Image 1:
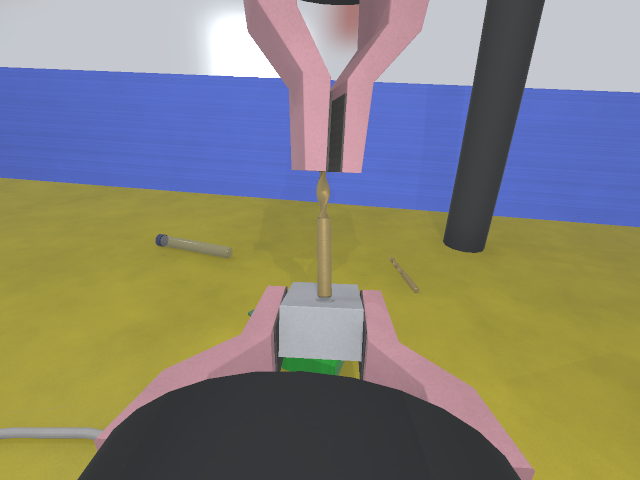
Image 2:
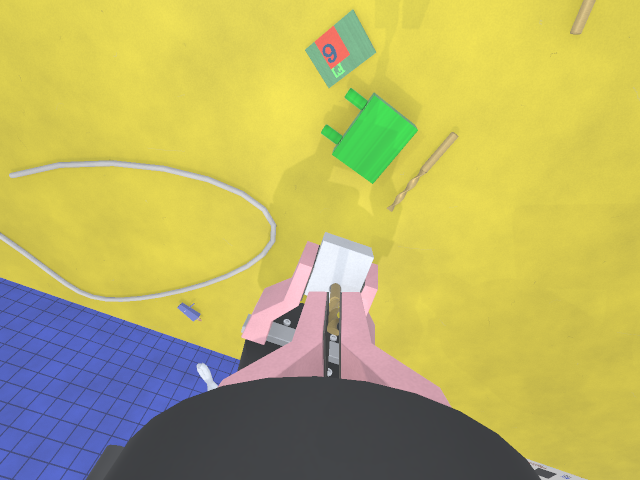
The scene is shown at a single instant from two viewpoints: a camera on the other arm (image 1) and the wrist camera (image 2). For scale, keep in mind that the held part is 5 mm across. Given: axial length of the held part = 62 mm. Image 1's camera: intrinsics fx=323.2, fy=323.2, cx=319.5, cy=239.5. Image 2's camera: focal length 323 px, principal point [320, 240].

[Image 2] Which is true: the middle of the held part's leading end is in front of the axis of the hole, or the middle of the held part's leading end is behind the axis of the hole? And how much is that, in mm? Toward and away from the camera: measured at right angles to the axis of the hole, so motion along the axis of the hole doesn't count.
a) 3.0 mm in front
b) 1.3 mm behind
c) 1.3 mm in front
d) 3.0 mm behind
c
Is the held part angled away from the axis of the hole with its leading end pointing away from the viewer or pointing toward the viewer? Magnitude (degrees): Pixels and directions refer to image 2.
11 degrees away
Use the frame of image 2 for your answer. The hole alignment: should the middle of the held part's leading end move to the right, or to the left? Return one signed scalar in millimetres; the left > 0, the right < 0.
0.2
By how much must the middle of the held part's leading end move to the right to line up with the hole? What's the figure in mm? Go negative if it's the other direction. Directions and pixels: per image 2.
-0.2
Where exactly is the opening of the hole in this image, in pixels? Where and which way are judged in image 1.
[325, 299]
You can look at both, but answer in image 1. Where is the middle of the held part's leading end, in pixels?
[324, 297]
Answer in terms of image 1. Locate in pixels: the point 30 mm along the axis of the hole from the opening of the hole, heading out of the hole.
[328, 213]
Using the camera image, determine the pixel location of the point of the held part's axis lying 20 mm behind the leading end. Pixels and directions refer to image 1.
[323, 240]
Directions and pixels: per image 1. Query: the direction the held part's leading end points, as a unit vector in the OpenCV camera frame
[0.01, 1.00, -0.07]
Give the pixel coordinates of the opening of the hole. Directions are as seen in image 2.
[335, 289]
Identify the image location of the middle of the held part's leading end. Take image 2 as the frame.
[335, 287]
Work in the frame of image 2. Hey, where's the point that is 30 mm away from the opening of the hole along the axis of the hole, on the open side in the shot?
[333, 318]
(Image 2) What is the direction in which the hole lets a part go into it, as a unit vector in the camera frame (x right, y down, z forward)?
[0.07, -0.28, 0.96]
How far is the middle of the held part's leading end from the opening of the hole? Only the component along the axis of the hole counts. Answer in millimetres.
0.5 mm
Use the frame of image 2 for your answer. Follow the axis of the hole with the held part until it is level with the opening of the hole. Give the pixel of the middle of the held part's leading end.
[335, 287]
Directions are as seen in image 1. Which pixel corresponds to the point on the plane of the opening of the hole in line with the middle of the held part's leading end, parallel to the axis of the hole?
[324, 298]
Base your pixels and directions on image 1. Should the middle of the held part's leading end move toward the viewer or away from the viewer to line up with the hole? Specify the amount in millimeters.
1.3 mm toward
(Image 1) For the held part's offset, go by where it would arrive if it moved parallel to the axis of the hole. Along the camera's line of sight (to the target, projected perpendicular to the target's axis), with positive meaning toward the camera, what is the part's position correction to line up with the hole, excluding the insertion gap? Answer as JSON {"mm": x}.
{"mm": 1.3}
